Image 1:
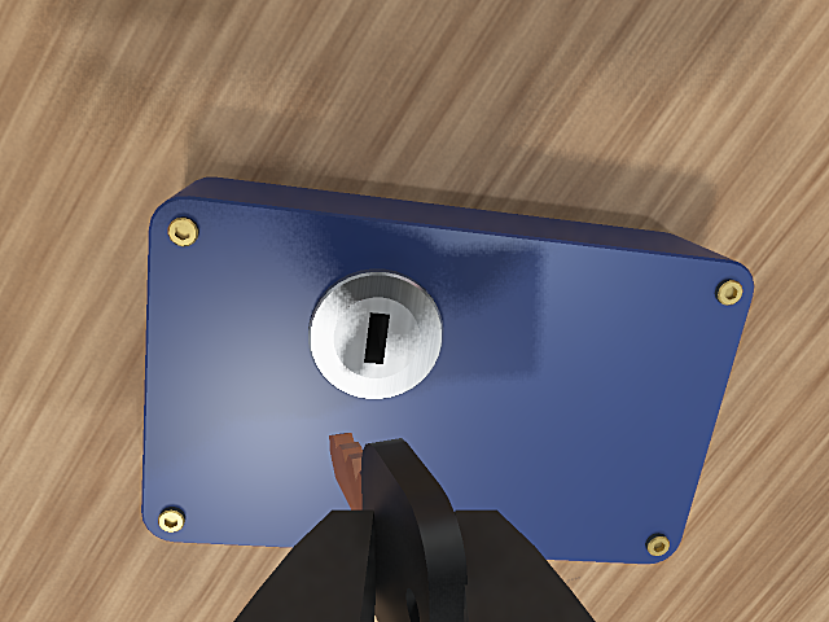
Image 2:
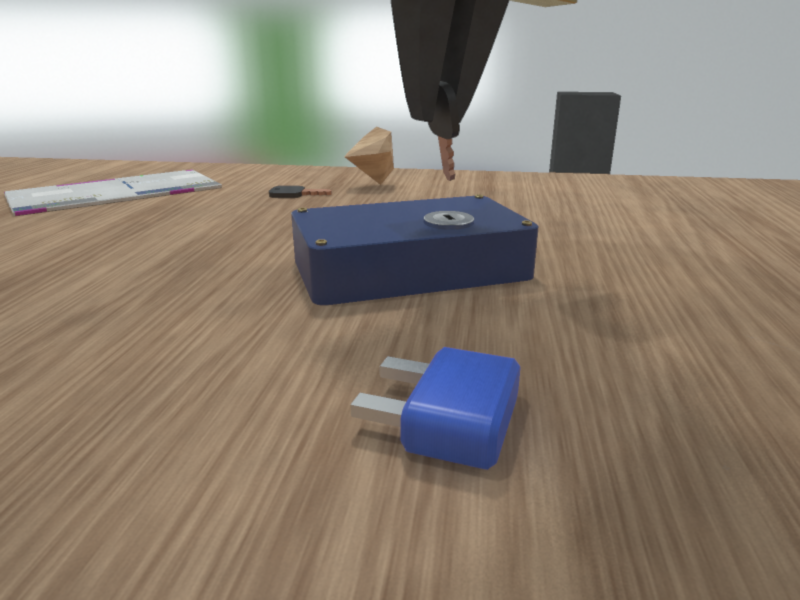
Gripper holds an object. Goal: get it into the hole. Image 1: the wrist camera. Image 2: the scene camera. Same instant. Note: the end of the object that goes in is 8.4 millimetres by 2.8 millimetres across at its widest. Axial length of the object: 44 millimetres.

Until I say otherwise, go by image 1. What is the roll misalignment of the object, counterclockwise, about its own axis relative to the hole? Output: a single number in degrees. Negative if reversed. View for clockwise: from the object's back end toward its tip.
8

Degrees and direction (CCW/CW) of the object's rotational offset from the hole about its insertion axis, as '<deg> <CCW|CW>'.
8 CCW

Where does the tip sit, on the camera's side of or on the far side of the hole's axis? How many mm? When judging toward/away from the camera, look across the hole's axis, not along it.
Far side, 11 mm

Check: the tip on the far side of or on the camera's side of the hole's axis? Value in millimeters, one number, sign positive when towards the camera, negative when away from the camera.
-11

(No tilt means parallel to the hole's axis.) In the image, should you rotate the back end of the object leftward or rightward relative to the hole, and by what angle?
Leftward, 13°

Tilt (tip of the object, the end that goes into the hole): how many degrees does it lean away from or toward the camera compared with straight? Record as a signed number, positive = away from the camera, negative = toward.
3°

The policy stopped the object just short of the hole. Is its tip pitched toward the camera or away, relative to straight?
Its tip is pitched away from the camera.

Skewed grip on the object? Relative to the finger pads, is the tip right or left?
Left
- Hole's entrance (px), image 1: (376, 338)
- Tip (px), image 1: (338, 441)
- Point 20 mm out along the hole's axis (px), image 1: (385, 388)
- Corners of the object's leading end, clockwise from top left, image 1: (329, 435), (347, 432), (347, 447), (329, 450)
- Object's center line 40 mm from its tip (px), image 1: (433, 610)
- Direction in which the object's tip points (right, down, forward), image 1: [-0.33, -0.24, 0.91]
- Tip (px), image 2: (451, 179)
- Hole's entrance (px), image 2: (448, 217)
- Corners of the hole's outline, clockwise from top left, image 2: (441, 214), (448, 214), (456, 219), (449, 220)
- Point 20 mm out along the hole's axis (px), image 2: (450, 172)
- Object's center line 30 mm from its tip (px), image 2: (441, 114)
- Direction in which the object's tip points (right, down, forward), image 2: [0.18, 0.83, 0.52]
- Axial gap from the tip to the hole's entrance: 14 mm
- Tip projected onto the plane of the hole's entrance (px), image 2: (450, 209)
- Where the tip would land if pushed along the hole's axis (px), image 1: (338, 400)

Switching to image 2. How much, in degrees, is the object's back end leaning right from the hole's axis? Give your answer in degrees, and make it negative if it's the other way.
-10

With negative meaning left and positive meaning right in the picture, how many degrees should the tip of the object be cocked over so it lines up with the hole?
-10°
